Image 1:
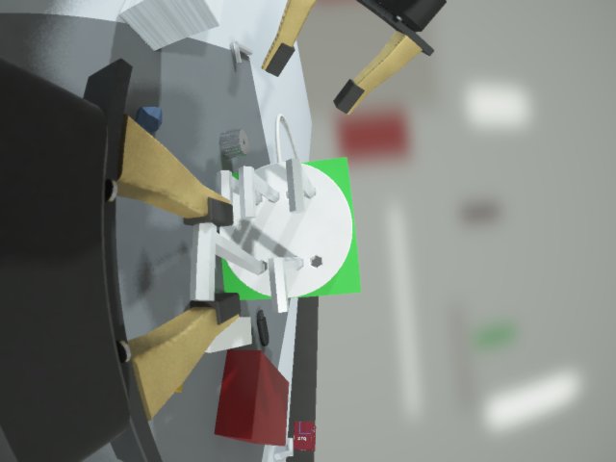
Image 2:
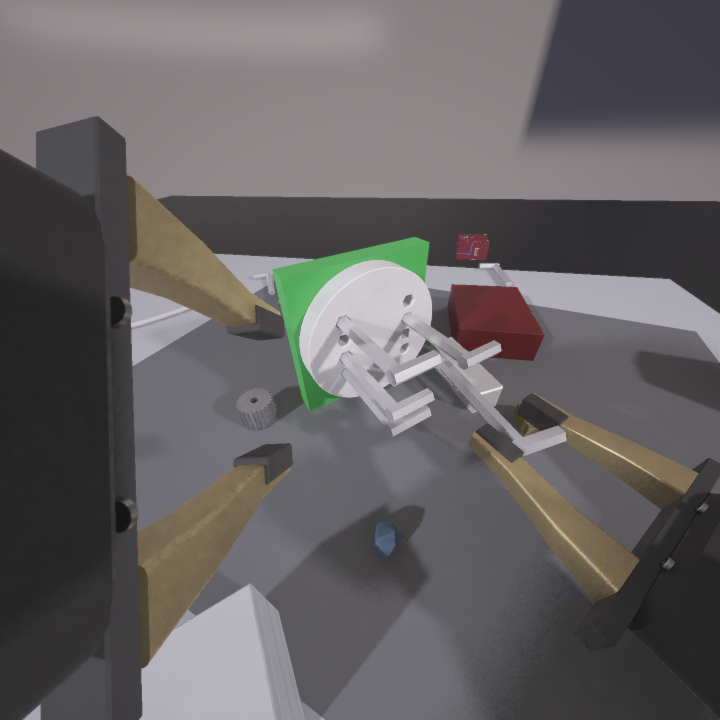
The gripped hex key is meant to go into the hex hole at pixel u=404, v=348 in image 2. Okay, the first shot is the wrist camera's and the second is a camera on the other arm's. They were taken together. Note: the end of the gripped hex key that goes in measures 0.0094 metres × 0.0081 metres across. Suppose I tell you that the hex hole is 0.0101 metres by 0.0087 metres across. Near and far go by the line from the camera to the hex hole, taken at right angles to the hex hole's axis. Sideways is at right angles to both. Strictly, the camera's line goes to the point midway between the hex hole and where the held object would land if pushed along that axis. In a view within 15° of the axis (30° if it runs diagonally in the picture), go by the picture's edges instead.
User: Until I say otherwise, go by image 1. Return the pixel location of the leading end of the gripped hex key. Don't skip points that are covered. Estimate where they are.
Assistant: (258, 268)
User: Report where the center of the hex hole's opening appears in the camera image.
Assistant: (261, 266)
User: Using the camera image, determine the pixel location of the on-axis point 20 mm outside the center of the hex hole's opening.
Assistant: (252, 267)
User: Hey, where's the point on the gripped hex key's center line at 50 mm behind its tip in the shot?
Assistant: (226, 249)
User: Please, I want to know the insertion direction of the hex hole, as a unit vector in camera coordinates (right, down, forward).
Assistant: [0.15, 0.08, 0.99]
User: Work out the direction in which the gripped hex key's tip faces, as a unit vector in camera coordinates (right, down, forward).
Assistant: [0.14, 0.30, 0.94]
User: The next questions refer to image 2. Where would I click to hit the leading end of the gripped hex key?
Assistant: (444, 365)
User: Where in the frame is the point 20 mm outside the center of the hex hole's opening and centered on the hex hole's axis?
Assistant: (420, 361)
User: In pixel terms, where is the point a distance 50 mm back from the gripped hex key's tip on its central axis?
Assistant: (491, 416)
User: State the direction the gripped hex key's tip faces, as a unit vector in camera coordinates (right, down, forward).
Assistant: [-0.32, -0.57, 0.76]
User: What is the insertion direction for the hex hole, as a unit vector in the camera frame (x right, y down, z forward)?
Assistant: [-0.51, -0.53, 0.67]
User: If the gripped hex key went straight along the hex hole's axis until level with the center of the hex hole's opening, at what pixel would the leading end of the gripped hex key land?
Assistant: (406, 336)
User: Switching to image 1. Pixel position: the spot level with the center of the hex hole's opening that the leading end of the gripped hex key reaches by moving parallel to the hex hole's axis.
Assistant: (276, 266)
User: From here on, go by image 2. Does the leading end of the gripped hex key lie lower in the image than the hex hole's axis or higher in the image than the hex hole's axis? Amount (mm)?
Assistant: Higher, 9 mm
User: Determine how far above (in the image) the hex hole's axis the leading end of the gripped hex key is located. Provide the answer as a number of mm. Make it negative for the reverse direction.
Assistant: 9
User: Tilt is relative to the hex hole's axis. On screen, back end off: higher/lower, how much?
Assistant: Lower, 8°
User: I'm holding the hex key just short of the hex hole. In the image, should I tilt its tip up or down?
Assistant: Down
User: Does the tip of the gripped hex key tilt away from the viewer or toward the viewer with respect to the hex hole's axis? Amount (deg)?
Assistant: Away, 10 degrees
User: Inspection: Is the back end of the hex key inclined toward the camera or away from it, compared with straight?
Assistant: The back end is inclined 10° toward the camera.
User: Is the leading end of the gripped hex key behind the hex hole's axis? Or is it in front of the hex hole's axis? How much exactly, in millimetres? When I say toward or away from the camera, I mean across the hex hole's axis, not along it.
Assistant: In front, 8 mm
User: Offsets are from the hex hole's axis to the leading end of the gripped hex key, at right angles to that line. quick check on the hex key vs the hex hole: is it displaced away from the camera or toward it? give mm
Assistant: toward the camera, 8 mm
